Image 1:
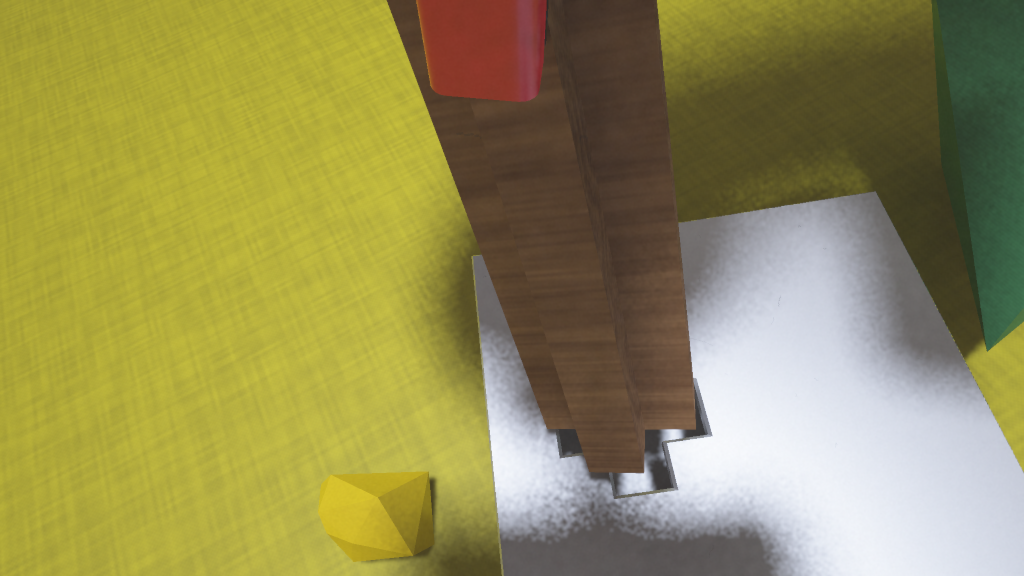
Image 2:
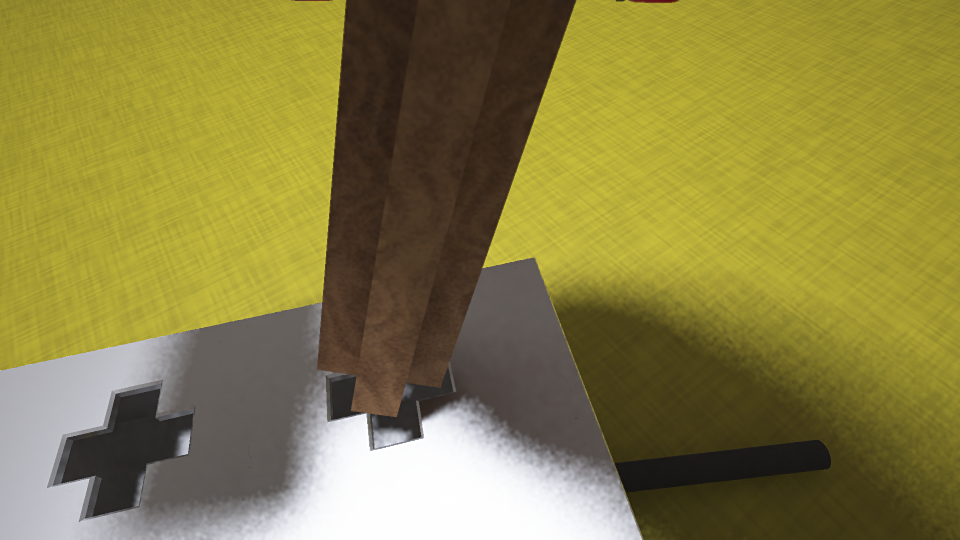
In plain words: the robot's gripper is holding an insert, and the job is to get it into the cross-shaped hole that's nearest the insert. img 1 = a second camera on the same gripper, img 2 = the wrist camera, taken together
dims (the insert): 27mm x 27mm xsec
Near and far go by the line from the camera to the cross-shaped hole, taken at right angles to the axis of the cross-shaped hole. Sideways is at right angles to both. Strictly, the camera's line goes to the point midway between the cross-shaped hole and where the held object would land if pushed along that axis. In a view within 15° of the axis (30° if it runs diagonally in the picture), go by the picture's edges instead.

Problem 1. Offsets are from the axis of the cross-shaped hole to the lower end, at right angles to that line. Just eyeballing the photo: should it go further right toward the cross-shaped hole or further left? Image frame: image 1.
It should go further right.

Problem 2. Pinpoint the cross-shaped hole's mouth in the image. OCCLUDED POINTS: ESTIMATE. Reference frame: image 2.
(389, 383)

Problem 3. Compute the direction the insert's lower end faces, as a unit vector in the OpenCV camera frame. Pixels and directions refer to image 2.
[-0.25, 0.73, 0.64]

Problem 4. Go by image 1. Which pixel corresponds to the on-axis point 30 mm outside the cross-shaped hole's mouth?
(639, 359)

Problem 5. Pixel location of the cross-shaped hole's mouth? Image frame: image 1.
(629, 417)

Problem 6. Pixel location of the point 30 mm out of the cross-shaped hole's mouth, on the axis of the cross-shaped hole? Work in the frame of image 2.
(358, 313)

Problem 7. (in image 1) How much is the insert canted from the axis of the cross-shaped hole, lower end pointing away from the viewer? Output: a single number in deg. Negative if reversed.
-16.8

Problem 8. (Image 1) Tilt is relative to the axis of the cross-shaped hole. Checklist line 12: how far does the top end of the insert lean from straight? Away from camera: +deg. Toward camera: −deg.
16.8°

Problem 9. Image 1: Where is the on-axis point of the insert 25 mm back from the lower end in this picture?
(598, 314)

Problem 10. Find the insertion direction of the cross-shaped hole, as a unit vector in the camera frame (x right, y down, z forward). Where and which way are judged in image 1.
[0.12, 0.48, 0.87]

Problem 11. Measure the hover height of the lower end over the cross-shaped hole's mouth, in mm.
6.9

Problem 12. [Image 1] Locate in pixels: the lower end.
(620, 407)

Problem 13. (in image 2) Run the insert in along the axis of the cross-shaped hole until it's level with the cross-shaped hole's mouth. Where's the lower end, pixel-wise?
(388, 375)

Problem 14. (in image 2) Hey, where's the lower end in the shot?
(382, 361)

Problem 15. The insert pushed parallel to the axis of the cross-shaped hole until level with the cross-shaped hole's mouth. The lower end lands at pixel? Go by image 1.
(618, 418)

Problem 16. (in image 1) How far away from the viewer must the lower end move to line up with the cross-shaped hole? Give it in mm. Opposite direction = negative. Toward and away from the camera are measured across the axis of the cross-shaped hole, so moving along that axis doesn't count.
0.7

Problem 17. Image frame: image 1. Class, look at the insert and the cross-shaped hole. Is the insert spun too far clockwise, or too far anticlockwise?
clockwise

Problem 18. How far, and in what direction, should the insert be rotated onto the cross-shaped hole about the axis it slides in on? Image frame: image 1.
13.3 degrees counterclockwise

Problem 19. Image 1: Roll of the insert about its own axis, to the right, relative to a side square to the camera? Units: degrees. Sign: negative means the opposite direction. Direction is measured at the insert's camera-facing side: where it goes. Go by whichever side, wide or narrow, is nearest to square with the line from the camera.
-13.3
